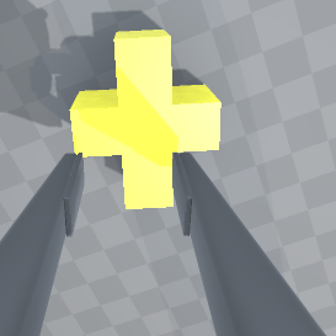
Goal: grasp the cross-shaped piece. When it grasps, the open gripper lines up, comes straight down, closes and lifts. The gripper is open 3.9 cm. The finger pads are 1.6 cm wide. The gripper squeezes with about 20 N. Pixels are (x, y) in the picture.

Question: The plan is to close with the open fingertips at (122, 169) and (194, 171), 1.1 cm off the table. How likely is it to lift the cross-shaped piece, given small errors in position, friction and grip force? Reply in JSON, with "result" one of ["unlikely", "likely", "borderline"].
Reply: {"result": "borderline"}
